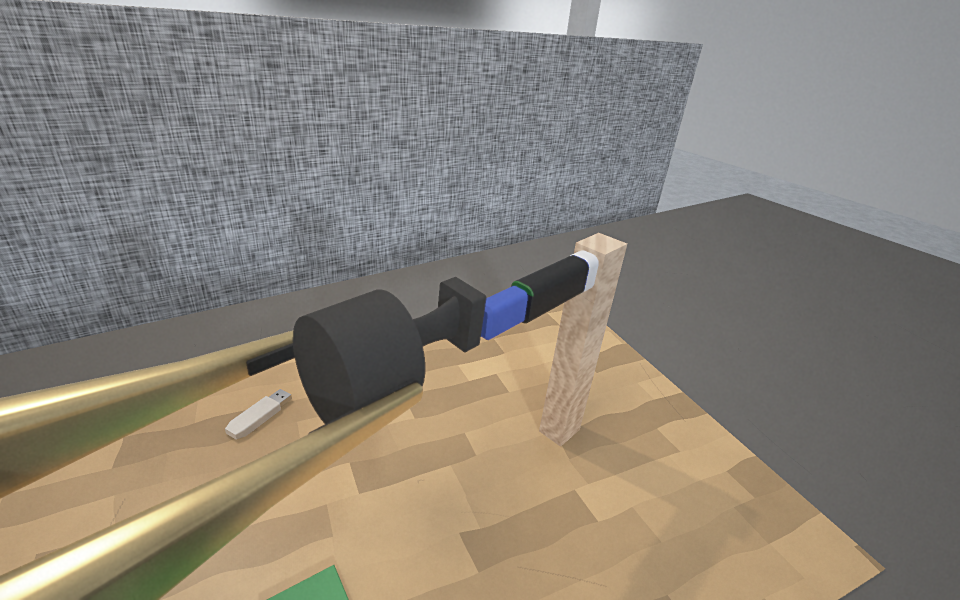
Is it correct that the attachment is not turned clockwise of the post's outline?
No

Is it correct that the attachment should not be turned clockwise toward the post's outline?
Yes

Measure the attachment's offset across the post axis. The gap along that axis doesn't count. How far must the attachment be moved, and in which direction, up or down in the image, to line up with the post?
7.6 mm down

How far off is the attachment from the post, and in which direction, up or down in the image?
7.6 mm up

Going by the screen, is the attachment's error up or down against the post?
The error is up on the screen.
